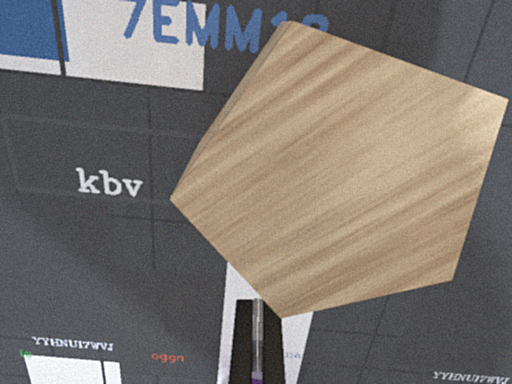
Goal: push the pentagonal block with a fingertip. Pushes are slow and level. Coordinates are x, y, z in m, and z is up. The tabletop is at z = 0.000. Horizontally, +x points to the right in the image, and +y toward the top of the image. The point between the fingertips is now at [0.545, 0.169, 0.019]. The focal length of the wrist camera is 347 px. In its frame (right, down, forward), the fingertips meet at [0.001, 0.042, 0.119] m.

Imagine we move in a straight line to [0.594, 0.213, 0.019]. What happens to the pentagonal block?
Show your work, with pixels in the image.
The push goes from [258, 313] to [429, 201].
In the image, it goes mostly right.
The center of mass is at [323, 166].
The push's line passes below the center of mass.
Pushing right, below the center of mass, turns it counterclockwise.
Answer: It slides, and turns counterclockwise by about 45° (seen from above).

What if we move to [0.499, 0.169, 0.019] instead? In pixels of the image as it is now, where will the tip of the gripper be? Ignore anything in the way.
[123, 312]
